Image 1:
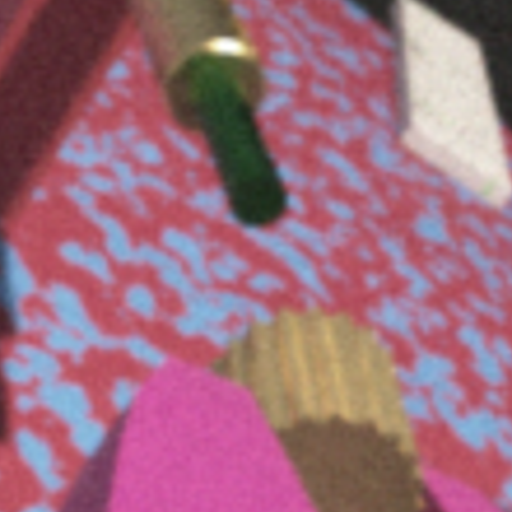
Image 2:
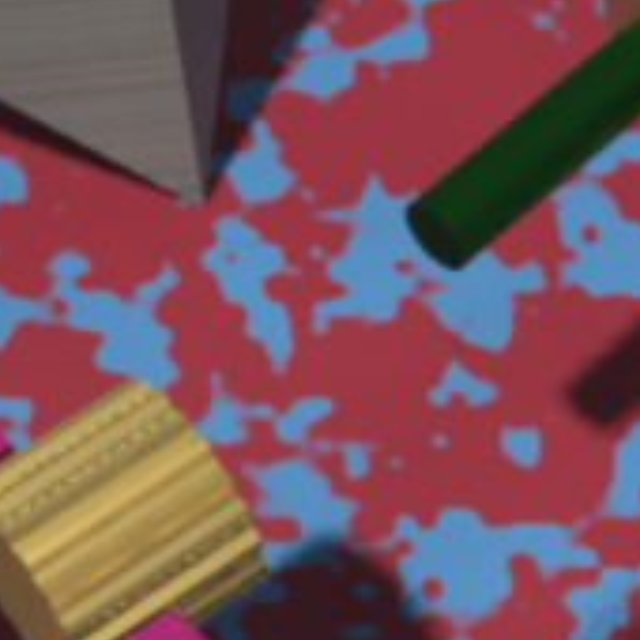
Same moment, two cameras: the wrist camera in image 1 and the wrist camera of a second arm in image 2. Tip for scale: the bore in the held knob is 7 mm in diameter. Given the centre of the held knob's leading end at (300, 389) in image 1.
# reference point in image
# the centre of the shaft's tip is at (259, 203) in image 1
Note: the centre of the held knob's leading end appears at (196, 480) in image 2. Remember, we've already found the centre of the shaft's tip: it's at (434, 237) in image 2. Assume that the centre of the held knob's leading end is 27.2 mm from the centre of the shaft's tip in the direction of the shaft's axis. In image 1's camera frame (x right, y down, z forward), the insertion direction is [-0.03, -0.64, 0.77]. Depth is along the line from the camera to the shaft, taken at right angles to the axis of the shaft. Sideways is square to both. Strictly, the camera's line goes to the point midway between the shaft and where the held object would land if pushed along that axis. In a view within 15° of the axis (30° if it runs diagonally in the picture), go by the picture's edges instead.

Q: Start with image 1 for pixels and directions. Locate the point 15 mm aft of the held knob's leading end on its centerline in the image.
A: (318, 487)
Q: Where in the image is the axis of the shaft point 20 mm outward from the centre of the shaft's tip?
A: (299, 309)
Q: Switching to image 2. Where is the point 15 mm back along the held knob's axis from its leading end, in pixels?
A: (37, 585)
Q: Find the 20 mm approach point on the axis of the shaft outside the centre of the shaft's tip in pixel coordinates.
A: (252, 389)
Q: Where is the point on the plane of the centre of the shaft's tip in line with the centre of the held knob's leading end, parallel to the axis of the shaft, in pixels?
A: (442, 273)
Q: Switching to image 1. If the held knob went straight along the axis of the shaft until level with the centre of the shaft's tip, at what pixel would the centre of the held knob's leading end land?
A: (247, 236)
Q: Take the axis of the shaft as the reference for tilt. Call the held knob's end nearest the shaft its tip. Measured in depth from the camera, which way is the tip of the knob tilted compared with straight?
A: Away from the camera
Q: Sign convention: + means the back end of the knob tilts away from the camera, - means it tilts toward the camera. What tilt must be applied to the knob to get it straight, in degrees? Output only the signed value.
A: +5
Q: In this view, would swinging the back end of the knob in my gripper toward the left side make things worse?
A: Yes
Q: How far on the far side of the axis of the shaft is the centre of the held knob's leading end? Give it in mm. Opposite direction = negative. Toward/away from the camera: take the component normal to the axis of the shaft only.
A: 3.6
